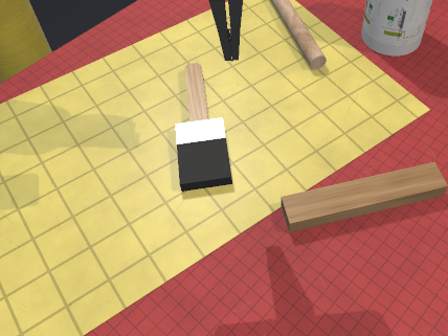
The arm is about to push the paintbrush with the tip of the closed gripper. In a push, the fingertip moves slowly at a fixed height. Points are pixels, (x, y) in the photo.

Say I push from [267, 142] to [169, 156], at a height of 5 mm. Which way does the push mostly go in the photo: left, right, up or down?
left

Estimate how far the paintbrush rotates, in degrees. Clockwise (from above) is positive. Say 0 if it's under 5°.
38
